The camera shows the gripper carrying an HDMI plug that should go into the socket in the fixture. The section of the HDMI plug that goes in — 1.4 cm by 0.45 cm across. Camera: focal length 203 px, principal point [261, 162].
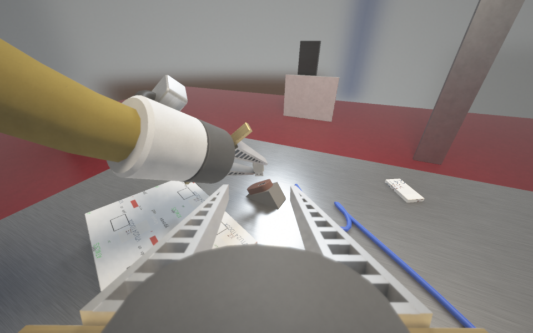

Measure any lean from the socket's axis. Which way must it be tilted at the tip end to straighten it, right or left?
right

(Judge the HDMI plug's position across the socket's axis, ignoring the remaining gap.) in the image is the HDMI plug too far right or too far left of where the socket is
too far right

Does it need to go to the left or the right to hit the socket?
left
